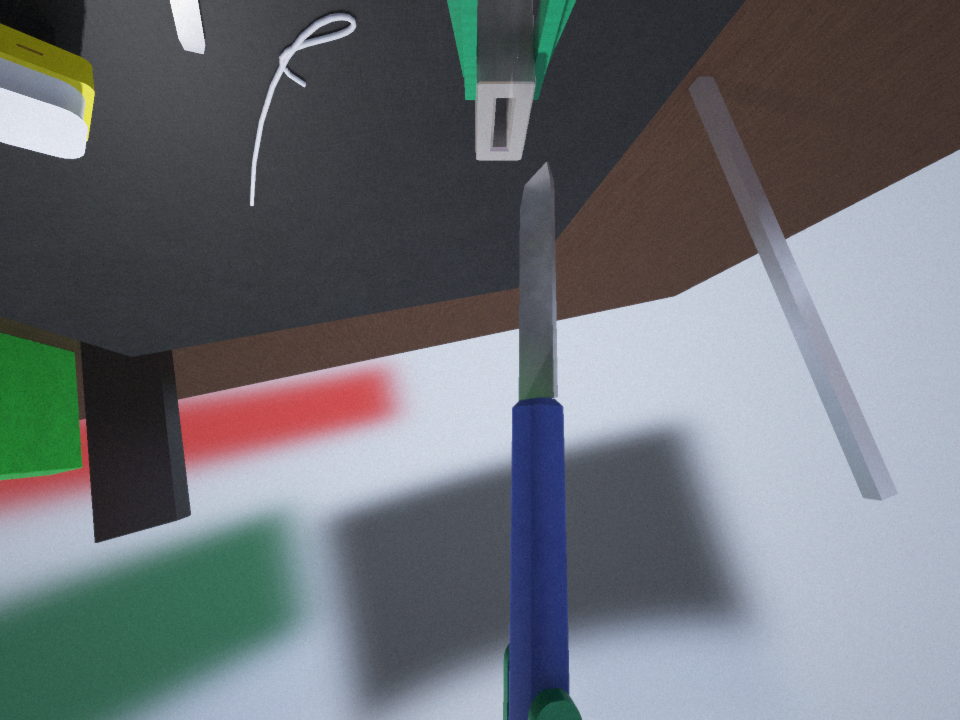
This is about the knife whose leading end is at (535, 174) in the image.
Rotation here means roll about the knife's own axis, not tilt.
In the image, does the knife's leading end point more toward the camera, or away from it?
away
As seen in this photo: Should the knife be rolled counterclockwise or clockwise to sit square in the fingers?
counterclockwise
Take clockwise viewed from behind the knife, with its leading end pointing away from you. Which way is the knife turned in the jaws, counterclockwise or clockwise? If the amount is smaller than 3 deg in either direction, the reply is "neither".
clockwise
